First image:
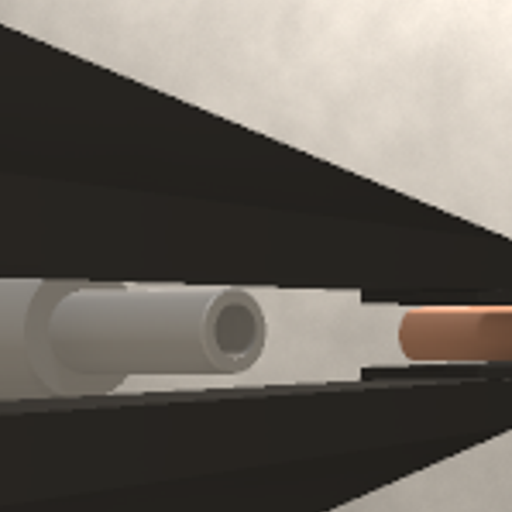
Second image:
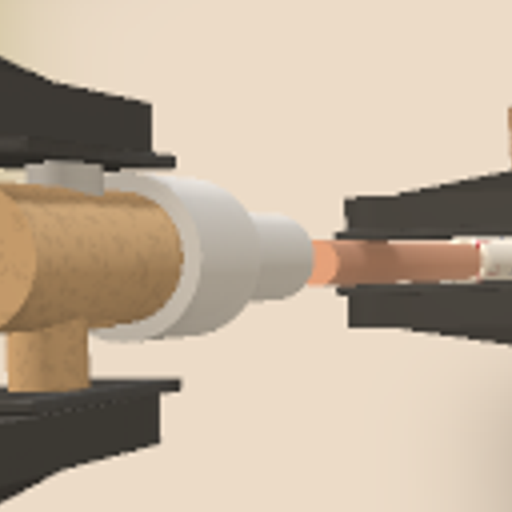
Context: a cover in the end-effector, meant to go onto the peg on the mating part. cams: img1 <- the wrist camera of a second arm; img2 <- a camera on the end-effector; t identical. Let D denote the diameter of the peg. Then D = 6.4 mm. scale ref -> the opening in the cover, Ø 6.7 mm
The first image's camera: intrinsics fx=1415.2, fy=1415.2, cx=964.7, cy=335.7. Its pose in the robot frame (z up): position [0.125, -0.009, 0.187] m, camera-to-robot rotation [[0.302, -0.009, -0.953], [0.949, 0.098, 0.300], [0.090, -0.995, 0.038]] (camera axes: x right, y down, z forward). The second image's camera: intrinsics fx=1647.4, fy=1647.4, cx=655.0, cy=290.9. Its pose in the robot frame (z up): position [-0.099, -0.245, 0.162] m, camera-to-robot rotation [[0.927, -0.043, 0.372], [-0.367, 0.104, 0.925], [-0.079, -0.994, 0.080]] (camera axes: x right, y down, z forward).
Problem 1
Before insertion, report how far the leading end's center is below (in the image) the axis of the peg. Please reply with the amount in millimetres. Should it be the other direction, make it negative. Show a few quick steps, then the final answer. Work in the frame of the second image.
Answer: Leading end at (275, 257), peg at (315, 263)
Gap along the axis ≈ 22.5 mm
Pushed straight on, it lands at (343, 257)
Its miss has a component of 6.1 px toward the top of the picture
Scale that way ≈ 7.35 px/mm
Offset = 6.1 / 7.35 = 0.8 mm
Answer: -0.8
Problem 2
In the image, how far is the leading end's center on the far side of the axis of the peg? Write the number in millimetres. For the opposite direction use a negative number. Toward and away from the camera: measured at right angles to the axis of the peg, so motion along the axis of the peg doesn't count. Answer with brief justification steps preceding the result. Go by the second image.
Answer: The second image: leading end at (275, 257), peg at (315, 263)
The first image: leading end at (236, 330), peg at (416, 335)
Let g be the gap along the axis, d the offset away from the second image's camera, and s the offset downward in the second image
s ≈ -0.8 mm
In the second image it looks 4.9 mm out along the axis: 0.38 g + 0.92 d = 4.9
In the first image it looks 20.5 mm out along the axis: 0.8 g - 0.59 d - 0.01 s = 20.5
Solving: g = 22.6 mm, d = -4.0 mm
Answer: -4.0
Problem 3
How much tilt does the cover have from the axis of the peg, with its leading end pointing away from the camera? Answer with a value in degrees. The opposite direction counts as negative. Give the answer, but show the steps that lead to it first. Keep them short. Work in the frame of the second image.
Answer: Leading end at (275, 257)
50 mm back along its center line: (50, 257)
If it were straight, that would be at (50, 257)
The difference has a component of 0.0 px nearer to the camera
At about 9.86 px/mm, that's 0.0 / 9.86 = 0.0 mm
Its tail end leans asin(0.0 / 50) = 0° that way
Answer: 0
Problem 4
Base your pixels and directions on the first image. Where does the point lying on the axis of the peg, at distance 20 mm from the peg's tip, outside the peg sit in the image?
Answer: (277, 336)
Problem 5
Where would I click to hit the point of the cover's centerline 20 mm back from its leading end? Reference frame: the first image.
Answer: (104, 332)
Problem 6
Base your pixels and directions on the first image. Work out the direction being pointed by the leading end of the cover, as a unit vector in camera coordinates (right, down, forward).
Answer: [0.97, -0.01, -0.26]
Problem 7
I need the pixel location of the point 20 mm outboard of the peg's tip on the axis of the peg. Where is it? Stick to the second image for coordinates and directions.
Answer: (252, 264)
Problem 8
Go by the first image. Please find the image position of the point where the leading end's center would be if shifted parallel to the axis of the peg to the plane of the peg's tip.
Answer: (394, 329)
